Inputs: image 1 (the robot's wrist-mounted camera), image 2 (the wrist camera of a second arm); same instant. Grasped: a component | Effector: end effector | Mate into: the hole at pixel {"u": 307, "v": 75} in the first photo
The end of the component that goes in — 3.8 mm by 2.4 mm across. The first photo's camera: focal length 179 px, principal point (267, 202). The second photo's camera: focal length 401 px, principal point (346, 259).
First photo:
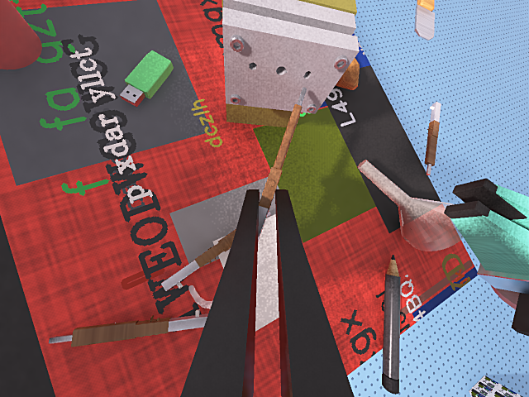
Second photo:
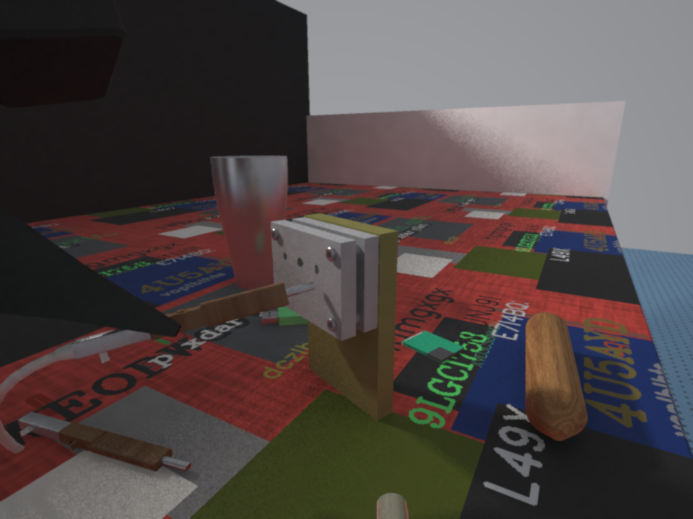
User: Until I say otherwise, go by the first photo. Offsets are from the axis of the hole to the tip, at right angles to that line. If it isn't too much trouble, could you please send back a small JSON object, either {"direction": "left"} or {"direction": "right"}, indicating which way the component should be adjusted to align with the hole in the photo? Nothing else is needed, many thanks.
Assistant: {"direction": "right"}

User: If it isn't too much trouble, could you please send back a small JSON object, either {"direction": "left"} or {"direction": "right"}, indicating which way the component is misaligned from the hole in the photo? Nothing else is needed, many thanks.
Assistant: {"direction": "left"}

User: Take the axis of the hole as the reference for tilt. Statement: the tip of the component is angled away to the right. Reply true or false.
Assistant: true

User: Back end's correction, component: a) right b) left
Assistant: a

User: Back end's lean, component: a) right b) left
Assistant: b

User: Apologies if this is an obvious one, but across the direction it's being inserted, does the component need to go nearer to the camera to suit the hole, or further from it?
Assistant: nearer
